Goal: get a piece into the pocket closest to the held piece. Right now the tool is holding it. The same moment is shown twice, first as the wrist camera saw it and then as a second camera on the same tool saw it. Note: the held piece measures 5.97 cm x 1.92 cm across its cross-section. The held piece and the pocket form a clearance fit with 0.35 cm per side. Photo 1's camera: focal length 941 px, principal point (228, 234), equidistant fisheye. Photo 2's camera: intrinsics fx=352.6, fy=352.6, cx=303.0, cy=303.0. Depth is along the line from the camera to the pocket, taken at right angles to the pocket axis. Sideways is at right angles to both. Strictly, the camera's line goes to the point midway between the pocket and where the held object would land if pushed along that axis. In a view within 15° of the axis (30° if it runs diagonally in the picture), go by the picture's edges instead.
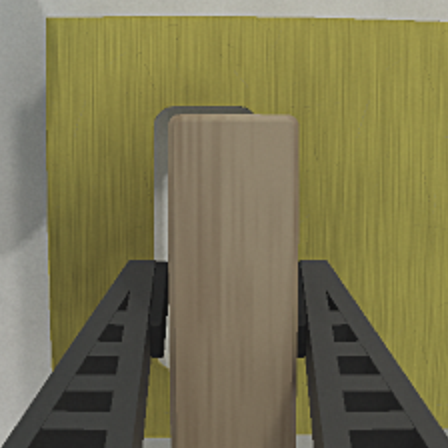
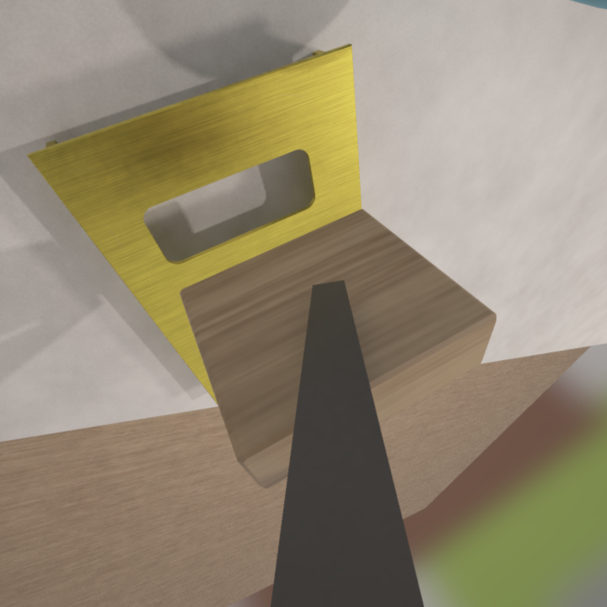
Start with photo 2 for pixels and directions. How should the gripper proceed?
It's lined up and straight, so slide it straight in.
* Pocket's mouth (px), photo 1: (206, 240)
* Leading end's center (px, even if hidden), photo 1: (215, 266)
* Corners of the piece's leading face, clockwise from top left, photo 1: (172, 123), (258, 123), (257, 402), (174, 404)
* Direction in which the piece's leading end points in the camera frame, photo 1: [-0.06, -0.11, 0.99]
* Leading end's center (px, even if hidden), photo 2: (282, 269)
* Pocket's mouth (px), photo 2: (237, 208)
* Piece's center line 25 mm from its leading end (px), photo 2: (320, 322)
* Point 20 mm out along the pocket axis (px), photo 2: (255, 232)
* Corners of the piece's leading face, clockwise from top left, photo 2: (181, 290), (360, 209), (363, 253), (205, 328)
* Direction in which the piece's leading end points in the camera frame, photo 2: [-0.44, -0.61, 0.66]
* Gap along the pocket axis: 44.0 mm
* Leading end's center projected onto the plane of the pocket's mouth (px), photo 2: (237, 208)
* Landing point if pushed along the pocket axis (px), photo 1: (206, 241)
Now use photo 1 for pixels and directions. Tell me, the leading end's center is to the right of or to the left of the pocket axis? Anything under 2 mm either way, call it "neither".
neither
